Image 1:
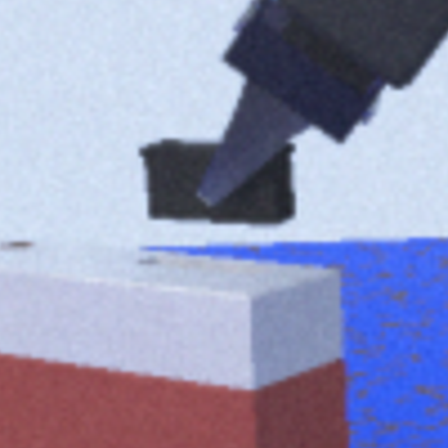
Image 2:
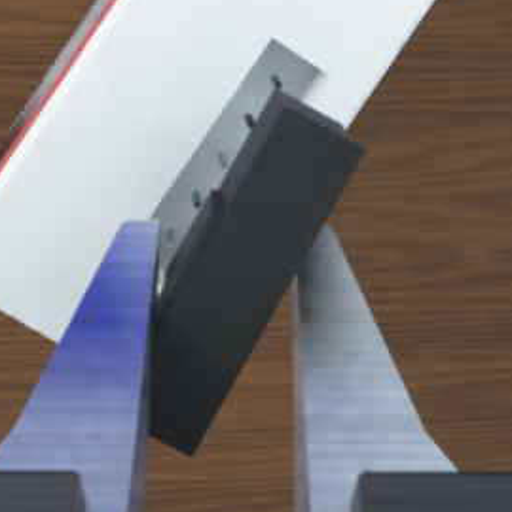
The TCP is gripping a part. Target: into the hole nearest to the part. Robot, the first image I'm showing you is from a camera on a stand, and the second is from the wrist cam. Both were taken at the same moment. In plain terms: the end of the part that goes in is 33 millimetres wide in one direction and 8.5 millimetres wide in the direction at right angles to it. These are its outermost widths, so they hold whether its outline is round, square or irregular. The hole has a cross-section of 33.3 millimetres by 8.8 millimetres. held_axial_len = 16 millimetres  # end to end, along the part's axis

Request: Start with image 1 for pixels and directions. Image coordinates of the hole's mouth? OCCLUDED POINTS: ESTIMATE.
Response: [203, 265]
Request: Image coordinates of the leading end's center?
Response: [222, 218]
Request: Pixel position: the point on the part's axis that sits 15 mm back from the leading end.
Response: [216, 151]
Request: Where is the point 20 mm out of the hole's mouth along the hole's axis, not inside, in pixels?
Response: [199, 174]
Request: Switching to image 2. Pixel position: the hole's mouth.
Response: [225, 168]
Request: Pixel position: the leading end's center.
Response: [236, 231]
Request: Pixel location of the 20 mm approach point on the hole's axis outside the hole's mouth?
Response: [237, 223]
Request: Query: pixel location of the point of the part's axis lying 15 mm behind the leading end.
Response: [237, 278]
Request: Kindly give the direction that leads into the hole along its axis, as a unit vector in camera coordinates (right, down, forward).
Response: [-0.12, -0.11, 0.99]
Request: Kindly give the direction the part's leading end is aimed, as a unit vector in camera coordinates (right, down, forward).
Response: [-0.06, -0.06, 1.00]
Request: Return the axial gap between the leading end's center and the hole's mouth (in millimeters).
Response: 10.1 mm
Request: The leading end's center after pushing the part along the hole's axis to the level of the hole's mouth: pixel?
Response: [230, 203]
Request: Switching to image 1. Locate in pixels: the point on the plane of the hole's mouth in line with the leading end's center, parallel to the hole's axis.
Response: [223, 264]
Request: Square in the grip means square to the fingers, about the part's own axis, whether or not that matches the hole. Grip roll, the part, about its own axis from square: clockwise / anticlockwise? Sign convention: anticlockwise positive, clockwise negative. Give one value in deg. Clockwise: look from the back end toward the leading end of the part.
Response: -27.5
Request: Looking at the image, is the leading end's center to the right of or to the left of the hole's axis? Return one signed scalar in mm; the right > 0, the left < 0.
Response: 4.5
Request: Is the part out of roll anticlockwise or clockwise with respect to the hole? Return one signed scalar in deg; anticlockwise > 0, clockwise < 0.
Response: 4.8
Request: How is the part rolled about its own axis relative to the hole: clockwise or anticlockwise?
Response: Anticlockwise
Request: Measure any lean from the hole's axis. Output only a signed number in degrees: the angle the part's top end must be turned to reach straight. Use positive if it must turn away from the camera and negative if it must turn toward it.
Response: 3.4
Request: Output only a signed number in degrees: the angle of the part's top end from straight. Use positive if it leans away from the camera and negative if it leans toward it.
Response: -3.4
